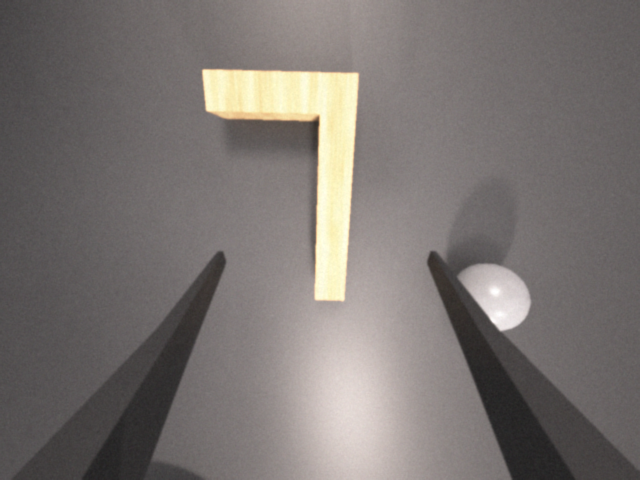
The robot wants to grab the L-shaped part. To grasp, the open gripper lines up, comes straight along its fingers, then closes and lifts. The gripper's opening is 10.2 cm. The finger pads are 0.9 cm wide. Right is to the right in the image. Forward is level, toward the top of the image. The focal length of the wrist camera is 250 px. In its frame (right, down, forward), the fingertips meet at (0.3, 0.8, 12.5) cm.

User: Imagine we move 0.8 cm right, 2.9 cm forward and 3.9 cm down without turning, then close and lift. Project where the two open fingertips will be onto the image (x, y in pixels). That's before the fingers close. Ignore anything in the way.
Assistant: (256, 189) and (422, 187)

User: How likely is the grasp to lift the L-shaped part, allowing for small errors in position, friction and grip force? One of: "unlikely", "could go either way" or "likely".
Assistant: likely

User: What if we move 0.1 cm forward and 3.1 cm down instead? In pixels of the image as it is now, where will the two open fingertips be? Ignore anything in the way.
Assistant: (243, 236) and (409, 236)

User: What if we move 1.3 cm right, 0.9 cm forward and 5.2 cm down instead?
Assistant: (270, 216) and (419, 216)

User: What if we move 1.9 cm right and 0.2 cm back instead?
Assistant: (261, 259) and (465, 259)

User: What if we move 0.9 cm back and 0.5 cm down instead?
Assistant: (230, 268) and (422, 268)
